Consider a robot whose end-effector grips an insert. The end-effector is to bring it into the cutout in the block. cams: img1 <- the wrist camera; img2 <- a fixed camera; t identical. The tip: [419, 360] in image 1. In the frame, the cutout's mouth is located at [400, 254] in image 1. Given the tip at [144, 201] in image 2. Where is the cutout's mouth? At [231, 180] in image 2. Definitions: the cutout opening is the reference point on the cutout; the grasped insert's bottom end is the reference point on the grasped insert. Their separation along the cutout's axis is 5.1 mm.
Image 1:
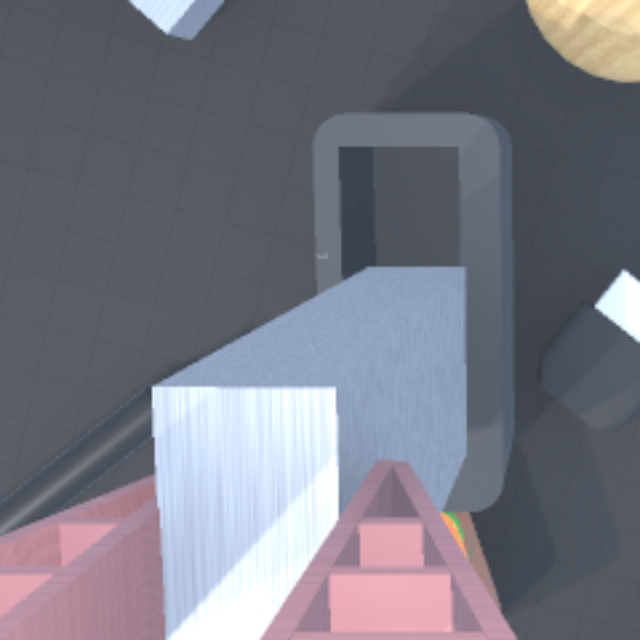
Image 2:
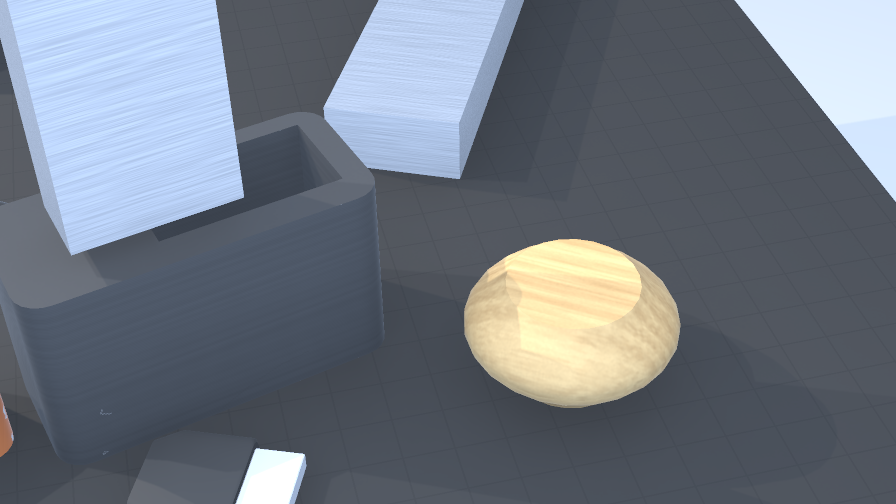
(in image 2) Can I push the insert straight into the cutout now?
No. Shift the insert 20 mm right and 10 mm to the far side. Then push it straight in.
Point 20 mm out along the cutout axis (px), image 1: [387, 262]
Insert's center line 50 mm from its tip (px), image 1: [380, 407]
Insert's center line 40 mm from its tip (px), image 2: [113, 47]
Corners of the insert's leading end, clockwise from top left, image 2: [44, 206], [211, 153], [244, 197], [71, 255]
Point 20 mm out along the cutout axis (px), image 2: [221, 109]
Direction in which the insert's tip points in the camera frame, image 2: [0.02, 0.77, 0.64]
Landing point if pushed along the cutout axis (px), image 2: [147, 219]
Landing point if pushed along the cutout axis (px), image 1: [421, 356]
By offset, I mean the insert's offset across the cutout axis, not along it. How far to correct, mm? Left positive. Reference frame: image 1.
4 mm
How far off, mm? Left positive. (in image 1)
-4 mm
